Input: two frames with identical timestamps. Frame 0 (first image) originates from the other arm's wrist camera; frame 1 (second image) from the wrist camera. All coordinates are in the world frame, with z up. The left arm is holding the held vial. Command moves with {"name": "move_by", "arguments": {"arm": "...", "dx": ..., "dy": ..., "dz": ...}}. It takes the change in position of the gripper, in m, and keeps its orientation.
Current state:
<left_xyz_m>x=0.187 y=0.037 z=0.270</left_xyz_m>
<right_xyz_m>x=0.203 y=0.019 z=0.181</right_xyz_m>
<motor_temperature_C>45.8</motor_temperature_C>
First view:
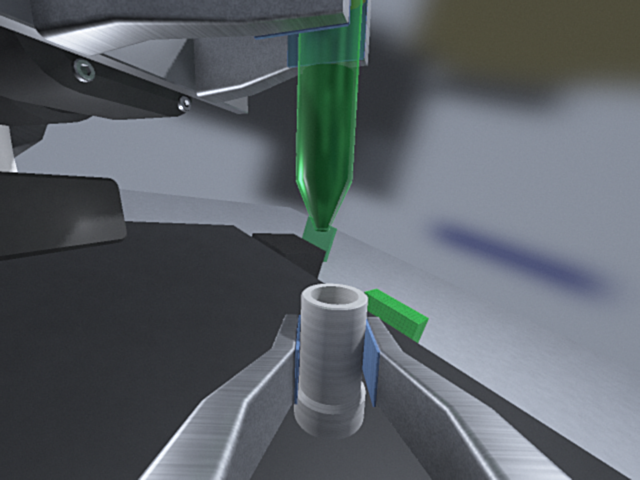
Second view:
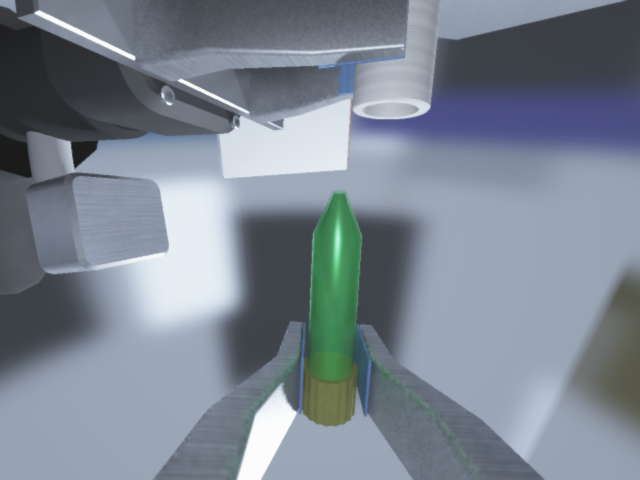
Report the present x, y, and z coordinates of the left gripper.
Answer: x=0.187 y=0.037 z=0.270
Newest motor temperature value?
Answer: 45.8 C
